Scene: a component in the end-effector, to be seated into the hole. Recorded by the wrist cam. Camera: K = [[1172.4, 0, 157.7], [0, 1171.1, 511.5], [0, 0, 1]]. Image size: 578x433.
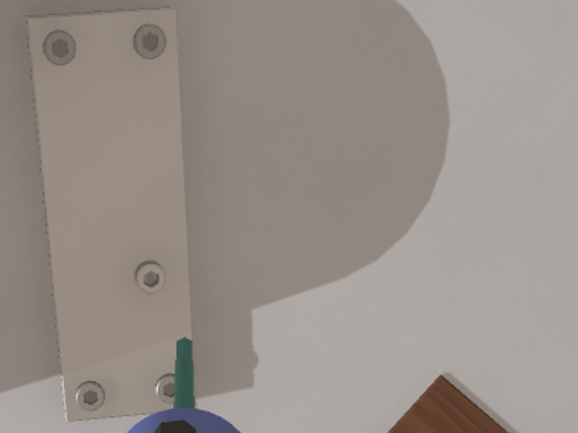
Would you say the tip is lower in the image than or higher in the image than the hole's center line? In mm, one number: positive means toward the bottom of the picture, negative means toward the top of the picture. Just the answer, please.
3.5
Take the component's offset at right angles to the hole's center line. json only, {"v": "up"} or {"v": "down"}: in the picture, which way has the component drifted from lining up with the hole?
{"v": "down"}
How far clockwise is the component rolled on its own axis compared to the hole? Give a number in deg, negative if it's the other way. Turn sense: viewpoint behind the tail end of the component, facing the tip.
3
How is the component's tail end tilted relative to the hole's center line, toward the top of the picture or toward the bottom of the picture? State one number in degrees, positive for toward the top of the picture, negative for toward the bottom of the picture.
-1
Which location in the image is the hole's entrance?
[151, 279]
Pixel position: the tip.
[184, 345]
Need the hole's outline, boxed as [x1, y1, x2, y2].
[143, 271, 159, 287]
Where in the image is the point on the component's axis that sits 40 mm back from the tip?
[183, 429]
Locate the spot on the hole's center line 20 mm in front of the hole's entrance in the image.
[163, 303]
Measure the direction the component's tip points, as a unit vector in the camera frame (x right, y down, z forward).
[0.02, -0.42, 0.91]
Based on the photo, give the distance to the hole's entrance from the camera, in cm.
23.2 cm
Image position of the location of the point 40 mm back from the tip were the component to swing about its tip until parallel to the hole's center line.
[223, 424]
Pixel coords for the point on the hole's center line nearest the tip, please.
[174, 325]
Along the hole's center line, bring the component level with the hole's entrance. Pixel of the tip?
[160, 296]
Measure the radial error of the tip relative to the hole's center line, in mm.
3.9 mm
